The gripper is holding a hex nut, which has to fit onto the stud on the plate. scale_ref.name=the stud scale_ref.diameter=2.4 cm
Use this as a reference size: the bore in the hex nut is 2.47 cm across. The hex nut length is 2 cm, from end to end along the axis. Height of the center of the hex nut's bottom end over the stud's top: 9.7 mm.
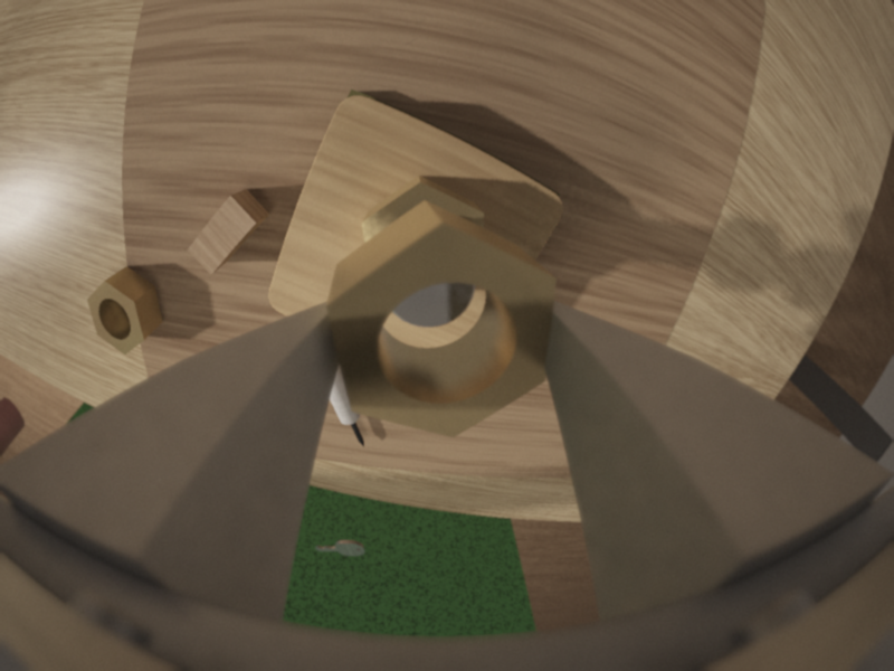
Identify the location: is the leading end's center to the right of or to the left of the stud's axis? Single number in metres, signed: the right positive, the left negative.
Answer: 0.0002
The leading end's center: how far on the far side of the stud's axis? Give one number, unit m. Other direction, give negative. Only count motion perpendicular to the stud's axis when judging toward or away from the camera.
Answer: -0.0012
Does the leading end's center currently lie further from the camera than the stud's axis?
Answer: no
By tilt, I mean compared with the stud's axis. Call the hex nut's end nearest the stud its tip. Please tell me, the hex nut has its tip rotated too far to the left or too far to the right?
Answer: Too far to the left.
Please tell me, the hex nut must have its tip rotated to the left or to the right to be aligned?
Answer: To the right.
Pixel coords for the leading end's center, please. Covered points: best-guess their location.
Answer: [431, 300]
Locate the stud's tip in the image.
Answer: [429, 288]
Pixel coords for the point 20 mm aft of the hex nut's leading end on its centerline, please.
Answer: [448, 347]
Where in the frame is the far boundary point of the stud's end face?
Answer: [434, 326]
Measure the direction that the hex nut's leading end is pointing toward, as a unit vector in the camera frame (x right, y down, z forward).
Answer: [-0.17, -0.48, 0.86]
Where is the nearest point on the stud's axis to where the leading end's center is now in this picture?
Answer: [431, 305]
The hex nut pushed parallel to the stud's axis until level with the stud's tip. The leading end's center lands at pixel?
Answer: [429, 283]
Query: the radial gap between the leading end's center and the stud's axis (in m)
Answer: 0.0012 m
